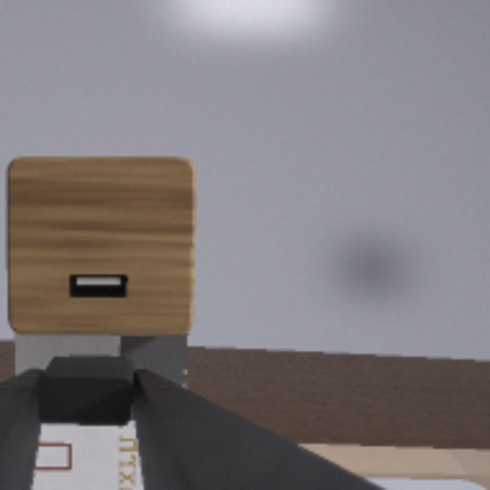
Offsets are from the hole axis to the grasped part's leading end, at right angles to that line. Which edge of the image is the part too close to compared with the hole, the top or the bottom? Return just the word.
bottom
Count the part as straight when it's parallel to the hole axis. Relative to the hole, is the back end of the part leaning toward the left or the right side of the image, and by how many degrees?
Toward the left side, 3 degrees
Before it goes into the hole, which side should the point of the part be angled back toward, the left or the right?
It should be angled back toward the left.
